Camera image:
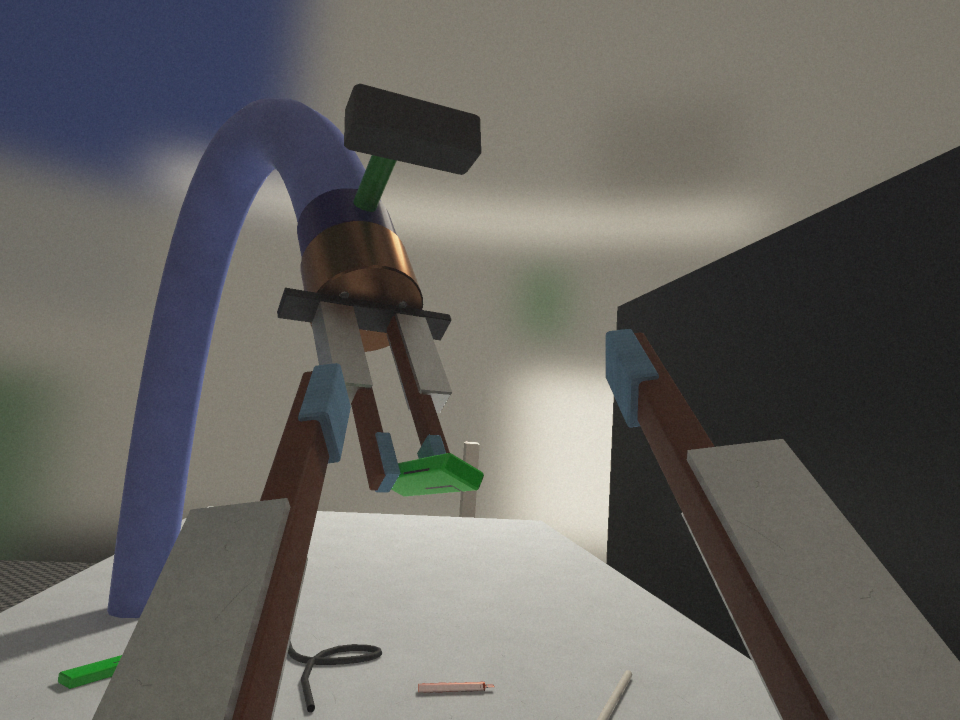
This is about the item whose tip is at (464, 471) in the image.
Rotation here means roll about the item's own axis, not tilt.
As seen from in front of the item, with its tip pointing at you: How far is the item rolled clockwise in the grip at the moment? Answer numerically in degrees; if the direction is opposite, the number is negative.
26

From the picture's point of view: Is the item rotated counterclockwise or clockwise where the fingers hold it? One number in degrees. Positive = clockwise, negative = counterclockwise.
26

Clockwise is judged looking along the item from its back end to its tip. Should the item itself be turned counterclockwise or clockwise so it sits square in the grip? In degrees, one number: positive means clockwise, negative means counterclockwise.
26

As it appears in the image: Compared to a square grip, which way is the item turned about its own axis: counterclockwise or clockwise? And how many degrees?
26 degrees clockwise
